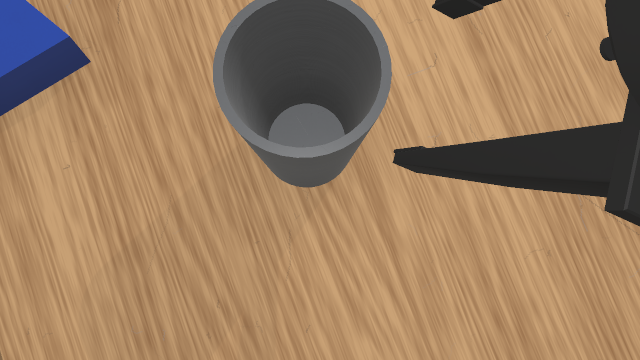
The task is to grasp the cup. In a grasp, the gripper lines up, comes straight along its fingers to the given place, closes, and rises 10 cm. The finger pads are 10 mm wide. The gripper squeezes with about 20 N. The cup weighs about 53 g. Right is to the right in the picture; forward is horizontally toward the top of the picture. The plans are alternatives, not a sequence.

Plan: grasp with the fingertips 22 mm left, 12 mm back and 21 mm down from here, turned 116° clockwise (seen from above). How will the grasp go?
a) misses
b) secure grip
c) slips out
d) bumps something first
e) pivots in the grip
b

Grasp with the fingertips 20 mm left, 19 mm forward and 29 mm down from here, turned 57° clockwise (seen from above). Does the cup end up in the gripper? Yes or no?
Yes

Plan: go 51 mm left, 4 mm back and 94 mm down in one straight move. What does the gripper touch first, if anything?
The cup
